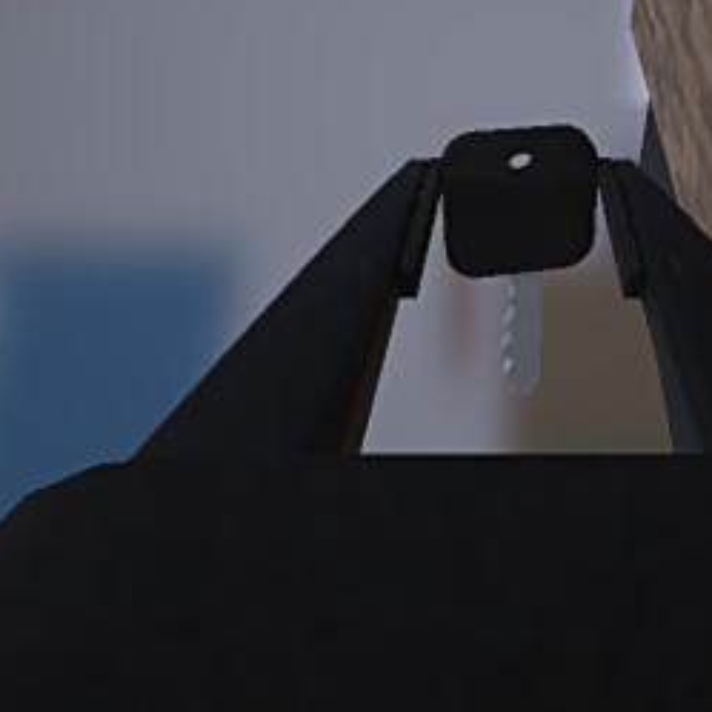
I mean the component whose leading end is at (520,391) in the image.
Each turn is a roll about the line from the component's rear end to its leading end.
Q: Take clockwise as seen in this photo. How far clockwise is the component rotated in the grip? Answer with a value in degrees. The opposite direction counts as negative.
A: -11
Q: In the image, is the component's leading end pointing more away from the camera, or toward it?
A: Away
